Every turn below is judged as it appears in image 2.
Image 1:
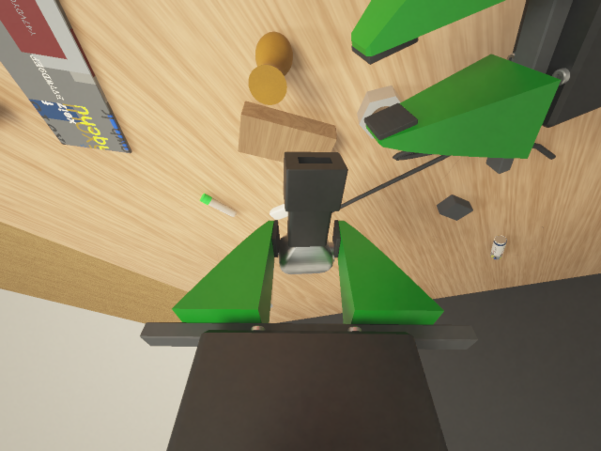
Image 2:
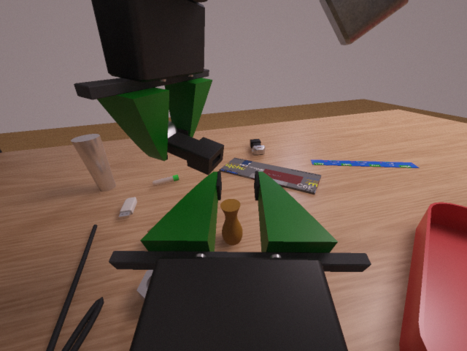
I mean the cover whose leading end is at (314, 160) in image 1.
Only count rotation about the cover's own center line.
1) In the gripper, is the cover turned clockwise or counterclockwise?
Counterclockwise
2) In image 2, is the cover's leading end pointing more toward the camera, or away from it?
Toward
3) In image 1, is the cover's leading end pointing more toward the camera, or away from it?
Toward
